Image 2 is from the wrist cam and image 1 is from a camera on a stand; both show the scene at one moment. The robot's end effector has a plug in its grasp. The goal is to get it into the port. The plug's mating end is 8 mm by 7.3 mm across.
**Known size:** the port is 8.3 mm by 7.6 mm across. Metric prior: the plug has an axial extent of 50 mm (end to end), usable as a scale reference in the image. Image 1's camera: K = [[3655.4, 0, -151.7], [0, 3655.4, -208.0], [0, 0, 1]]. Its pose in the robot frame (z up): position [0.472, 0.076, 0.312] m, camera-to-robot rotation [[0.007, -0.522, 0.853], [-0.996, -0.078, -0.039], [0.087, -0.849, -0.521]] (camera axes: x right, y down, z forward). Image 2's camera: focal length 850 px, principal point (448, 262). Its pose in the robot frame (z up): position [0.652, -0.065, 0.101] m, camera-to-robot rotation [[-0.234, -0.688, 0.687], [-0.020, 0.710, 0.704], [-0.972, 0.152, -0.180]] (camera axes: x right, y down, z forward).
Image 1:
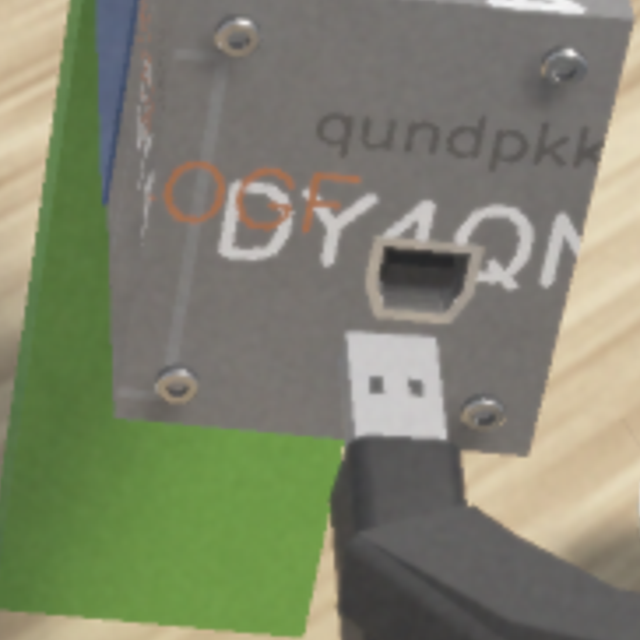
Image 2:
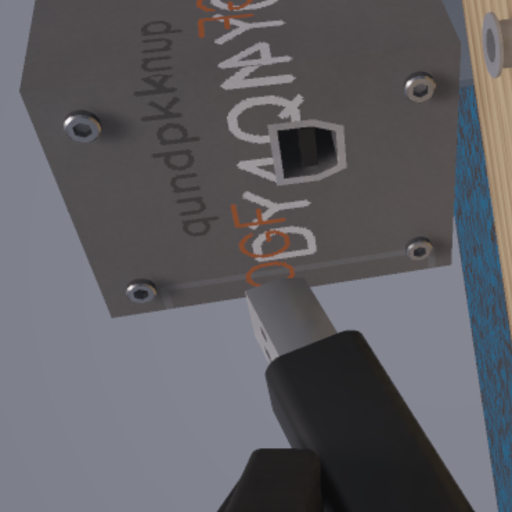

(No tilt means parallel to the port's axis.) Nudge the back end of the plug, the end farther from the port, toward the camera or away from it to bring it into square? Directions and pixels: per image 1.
Toward the camera
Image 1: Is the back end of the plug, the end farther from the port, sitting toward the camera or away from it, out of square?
Away from it
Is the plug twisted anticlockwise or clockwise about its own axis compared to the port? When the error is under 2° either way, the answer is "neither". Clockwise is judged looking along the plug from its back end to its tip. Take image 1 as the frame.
neither
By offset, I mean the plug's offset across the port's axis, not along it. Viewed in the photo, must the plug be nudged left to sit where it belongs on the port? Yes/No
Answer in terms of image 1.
No
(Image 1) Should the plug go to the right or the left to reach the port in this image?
The right
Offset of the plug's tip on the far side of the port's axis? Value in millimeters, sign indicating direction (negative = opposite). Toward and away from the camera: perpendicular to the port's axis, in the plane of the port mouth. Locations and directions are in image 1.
-8.4
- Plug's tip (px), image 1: (383, 355)
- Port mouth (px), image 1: (420, 280)
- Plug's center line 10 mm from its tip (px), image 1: (392, 451)
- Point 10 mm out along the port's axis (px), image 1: (430, 349)
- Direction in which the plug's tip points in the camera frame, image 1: [0.02, -0.73, 0.68]
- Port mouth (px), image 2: (309, 151)
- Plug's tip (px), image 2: (277, 302)
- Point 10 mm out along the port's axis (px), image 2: (318, 201)
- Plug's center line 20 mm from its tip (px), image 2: (344, 421)
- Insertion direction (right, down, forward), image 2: [-0.23, -0.71, 0.66]
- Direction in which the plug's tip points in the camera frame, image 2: [-0.49, -0.62, 0.62]
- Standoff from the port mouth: 20.1 mm
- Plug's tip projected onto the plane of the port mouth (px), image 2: (263, 194)
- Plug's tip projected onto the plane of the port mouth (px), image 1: (365, 217)
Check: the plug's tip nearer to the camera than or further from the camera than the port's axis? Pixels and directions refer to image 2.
Further
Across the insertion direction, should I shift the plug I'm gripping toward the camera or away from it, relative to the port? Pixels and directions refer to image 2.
I should shift it toward the camera.
